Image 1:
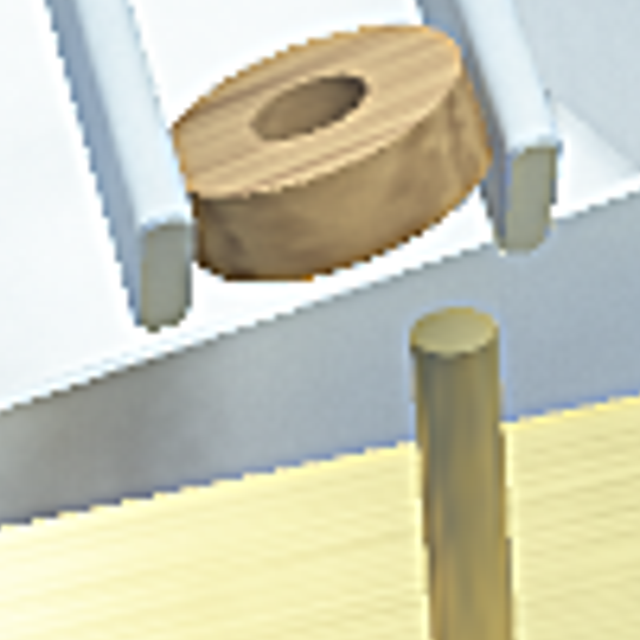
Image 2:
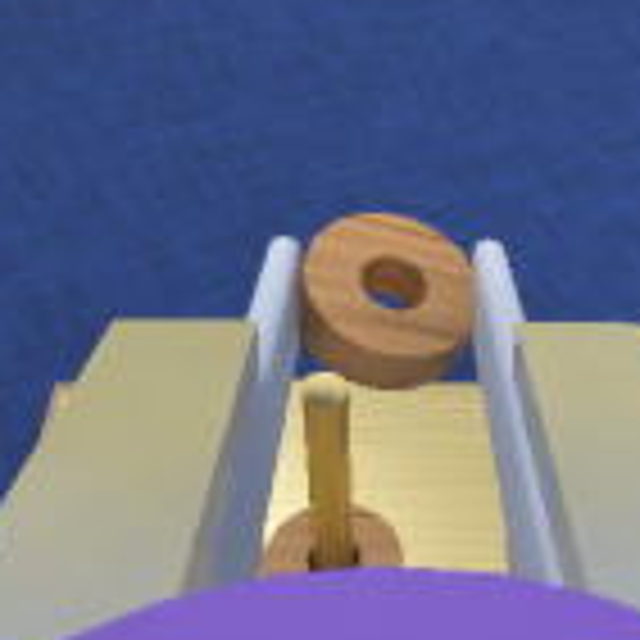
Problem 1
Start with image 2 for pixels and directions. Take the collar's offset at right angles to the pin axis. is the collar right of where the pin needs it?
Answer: yes

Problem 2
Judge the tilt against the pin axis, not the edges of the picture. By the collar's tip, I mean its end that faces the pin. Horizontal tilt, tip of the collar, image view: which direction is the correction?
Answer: Right

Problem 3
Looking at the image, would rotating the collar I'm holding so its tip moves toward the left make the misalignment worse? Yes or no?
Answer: Yes

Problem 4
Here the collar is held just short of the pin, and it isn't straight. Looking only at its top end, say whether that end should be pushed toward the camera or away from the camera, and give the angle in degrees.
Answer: Away from the camera, 7°

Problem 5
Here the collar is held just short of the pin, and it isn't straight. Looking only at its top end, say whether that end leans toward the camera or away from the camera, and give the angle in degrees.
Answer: Toward the camera, 7°
